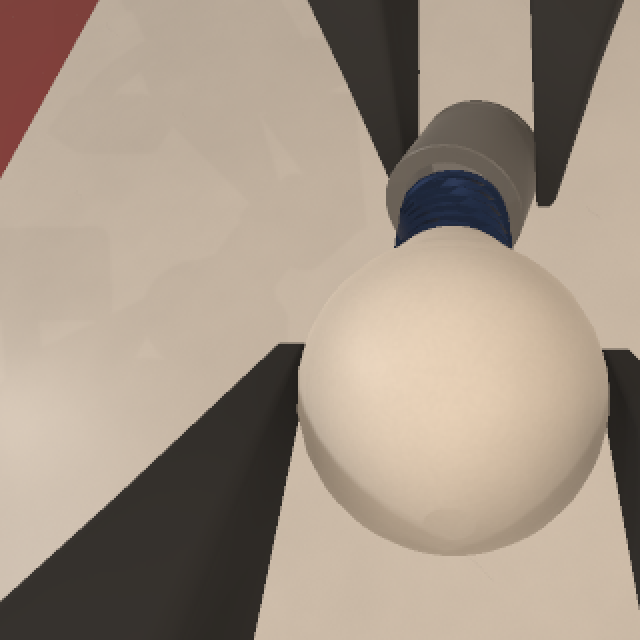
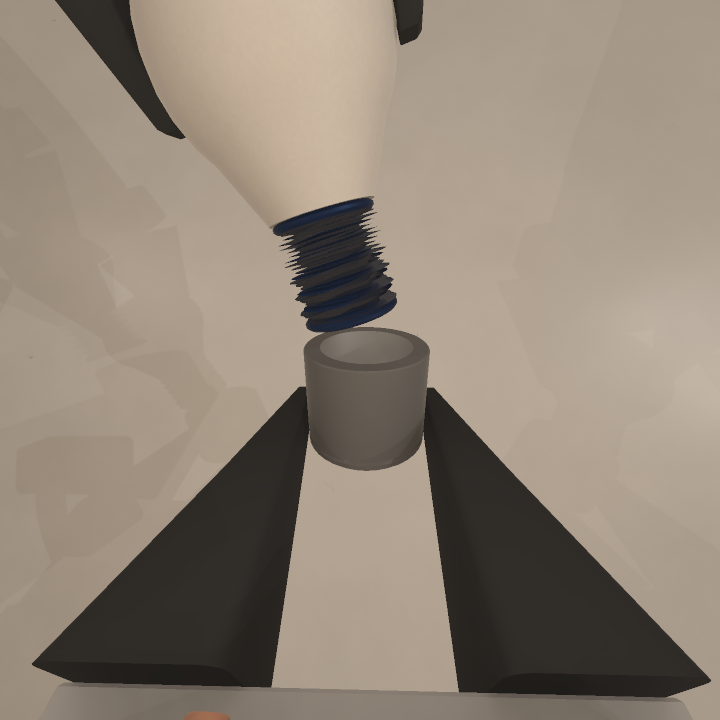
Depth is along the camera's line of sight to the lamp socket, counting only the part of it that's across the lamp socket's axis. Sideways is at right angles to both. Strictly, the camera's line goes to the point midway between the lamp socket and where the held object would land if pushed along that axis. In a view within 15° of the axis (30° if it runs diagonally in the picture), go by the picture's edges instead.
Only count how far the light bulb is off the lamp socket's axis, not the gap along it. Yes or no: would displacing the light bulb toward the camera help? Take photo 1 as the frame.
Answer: No
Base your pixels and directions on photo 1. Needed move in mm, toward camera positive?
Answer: -6 mm
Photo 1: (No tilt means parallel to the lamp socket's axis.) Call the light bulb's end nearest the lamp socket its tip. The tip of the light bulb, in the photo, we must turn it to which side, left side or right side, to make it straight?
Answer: right
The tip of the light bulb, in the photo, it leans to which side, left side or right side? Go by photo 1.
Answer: left
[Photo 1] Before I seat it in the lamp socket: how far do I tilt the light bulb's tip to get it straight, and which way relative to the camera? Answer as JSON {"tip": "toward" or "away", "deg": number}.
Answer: {"tip": "toward", "deg": 7}
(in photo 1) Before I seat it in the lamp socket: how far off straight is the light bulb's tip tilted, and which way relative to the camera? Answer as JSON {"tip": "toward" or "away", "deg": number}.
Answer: {"tip": "away", "deg": 7}
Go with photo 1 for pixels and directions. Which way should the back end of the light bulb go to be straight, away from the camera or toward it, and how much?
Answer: Away from the camera, 7 degrees.
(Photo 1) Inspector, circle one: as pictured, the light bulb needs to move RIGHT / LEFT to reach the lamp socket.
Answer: Left
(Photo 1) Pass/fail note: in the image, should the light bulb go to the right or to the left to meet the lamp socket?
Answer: To the left
